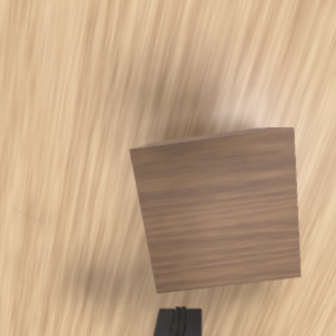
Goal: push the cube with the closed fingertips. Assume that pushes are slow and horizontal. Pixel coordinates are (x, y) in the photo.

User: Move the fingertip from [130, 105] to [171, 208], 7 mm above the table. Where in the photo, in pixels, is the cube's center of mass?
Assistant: [215, 198]

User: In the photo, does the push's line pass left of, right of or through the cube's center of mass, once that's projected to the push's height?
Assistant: Left of it

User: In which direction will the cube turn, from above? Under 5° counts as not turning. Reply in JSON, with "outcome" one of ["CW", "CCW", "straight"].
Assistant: {"outcome": "CCW"}
